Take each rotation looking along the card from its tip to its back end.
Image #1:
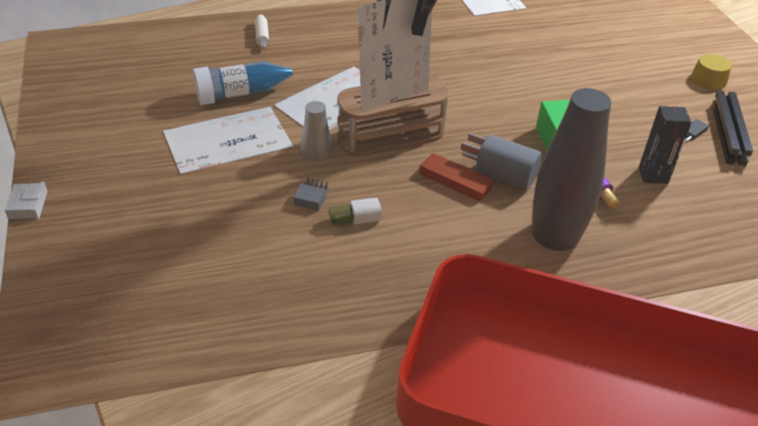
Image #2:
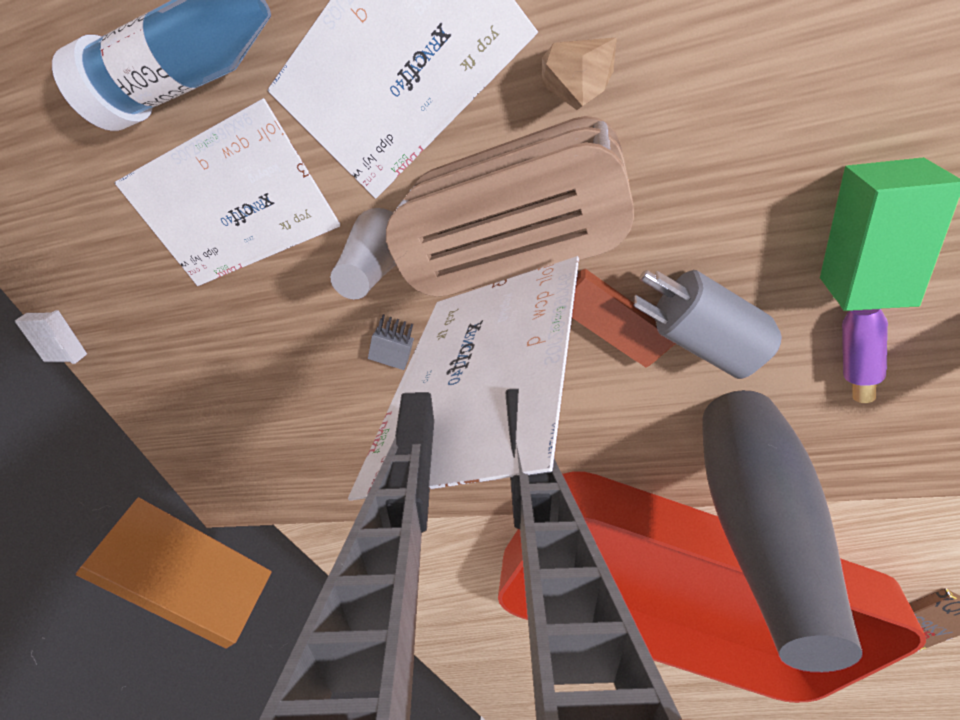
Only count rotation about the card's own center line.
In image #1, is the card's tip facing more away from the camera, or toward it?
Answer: away

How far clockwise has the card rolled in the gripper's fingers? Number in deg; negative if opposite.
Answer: 25.4
